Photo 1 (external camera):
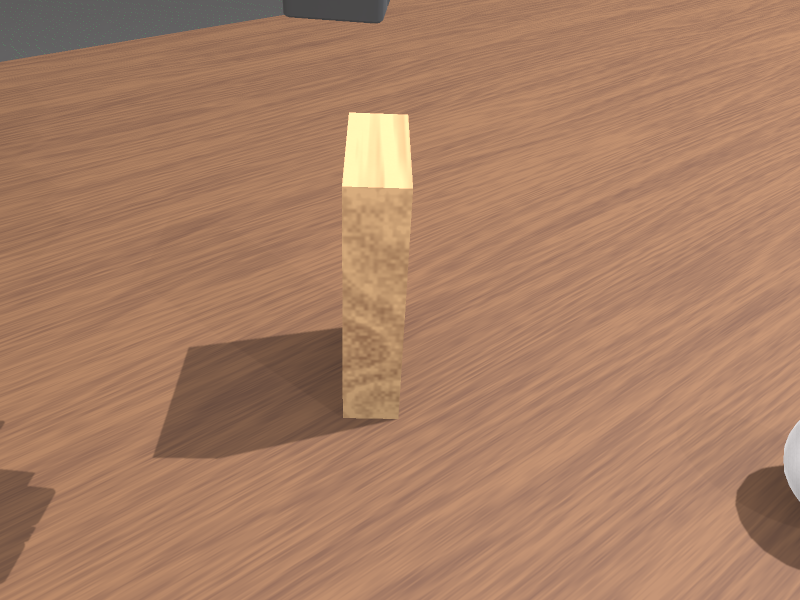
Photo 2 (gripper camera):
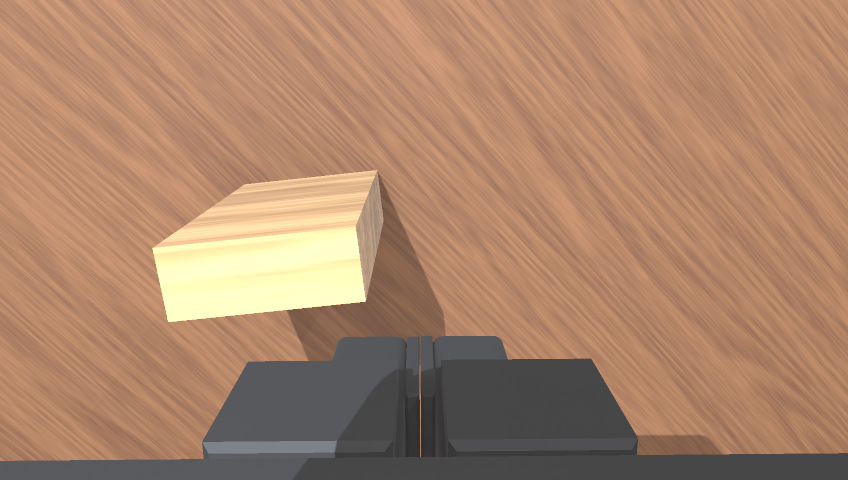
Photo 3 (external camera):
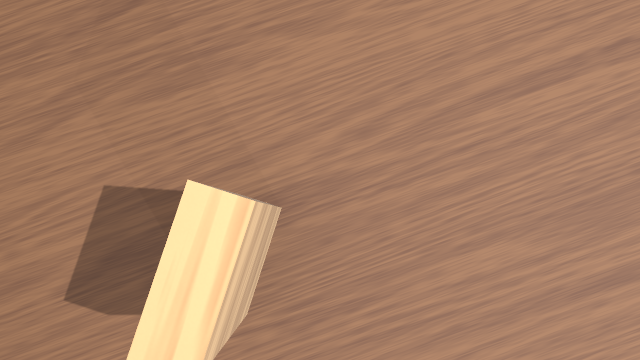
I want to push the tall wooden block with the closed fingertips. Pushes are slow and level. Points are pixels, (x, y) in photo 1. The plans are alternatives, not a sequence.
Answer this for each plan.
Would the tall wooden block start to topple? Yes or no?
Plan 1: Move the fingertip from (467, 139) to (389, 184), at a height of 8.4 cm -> Yes
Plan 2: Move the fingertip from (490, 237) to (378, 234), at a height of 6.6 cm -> Yes
